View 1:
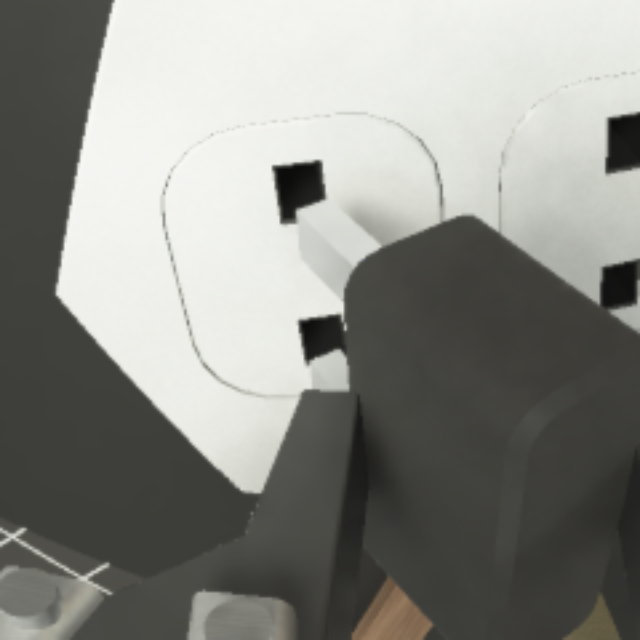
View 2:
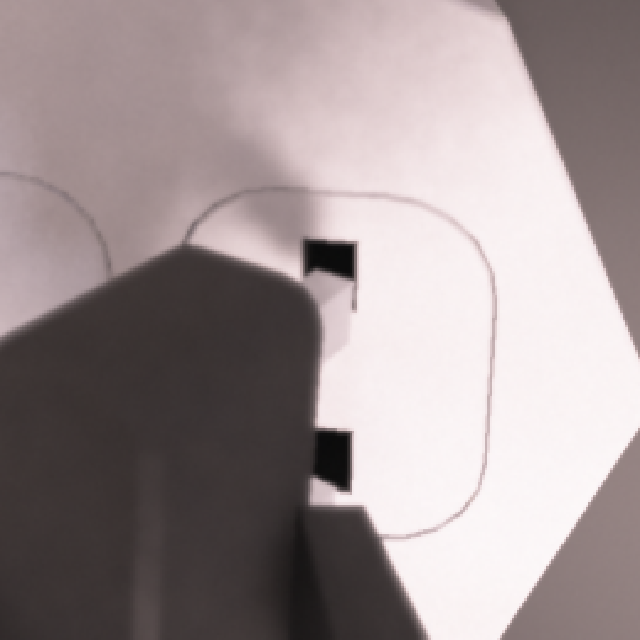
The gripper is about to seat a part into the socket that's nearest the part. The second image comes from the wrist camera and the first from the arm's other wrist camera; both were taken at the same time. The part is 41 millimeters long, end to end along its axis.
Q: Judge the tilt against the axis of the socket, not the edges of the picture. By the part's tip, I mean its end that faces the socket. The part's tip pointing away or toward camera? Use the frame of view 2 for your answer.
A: away
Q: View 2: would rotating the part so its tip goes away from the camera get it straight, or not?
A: no
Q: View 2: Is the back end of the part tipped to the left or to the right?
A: left
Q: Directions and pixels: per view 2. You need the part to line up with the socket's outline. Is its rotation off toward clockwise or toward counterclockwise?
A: It's off toward clockwise.
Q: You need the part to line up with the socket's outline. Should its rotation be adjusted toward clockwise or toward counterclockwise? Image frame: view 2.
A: It should be adjusted toward counterclockwise.
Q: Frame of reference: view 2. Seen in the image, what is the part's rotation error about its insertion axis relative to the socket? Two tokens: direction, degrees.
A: clockwise 2
